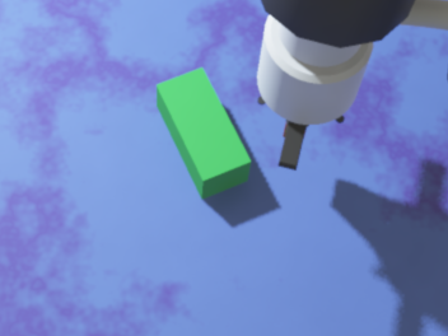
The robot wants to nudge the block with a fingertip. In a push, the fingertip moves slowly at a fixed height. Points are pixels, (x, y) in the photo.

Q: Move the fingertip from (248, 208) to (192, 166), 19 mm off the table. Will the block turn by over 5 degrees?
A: Yes.
